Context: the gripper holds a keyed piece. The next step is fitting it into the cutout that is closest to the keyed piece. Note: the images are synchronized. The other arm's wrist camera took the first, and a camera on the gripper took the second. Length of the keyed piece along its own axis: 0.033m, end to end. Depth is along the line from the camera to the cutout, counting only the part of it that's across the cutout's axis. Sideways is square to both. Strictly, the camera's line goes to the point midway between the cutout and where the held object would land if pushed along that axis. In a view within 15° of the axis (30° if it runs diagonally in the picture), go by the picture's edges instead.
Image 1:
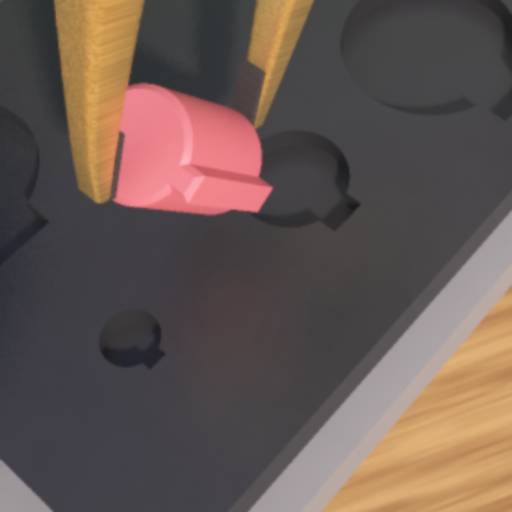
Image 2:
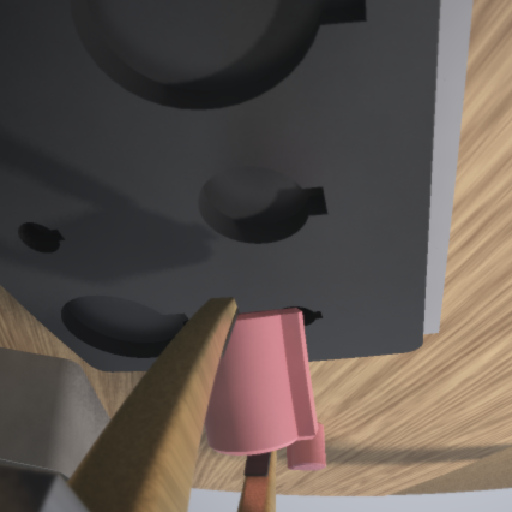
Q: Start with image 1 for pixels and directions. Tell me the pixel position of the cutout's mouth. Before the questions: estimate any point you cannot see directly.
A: (292, 177)

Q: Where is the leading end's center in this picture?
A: (214, 160)

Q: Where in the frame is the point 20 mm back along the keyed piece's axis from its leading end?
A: (168, 150)

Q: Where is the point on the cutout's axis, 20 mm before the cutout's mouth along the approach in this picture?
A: (285, 131)

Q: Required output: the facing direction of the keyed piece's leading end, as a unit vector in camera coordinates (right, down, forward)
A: [0.36, 0.11, 0.93]

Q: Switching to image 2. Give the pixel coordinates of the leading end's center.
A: (236, 314)

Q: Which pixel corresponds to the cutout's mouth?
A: (253, 208)

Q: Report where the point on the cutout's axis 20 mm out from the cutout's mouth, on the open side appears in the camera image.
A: (246, 276)

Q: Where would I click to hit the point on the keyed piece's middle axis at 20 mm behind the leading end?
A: (247, 392)

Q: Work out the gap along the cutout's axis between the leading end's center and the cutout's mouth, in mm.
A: 20.0

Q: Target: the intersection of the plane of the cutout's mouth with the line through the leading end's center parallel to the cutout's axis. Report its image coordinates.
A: (242, 249)

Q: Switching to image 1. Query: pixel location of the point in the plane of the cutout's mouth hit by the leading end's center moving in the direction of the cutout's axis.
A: (226, 205)

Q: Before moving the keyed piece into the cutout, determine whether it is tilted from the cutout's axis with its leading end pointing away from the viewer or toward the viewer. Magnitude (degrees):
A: 21.6 deg away

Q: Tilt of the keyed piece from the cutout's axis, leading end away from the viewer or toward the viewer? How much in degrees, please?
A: 21.6 deg away

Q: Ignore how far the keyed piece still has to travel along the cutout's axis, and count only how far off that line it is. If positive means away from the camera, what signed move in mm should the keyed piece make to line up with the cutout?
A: +3.7 mm

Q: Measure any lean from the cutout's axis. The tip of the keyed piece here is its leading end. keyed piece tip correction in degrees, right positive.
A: -24.5

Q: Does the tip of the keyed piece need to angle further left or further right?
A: Further left

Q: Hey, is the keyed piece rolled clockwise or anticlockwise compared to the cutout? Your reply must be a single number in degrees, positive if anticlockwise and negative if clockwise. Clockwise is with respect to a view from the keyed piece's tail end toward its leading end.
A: -0.5

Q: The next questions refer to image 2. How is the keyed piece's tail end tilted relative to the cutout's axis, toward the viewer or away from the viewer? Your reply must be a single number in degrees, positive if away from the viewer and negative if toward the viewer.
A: 30.3

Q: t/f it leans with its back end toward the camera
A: false
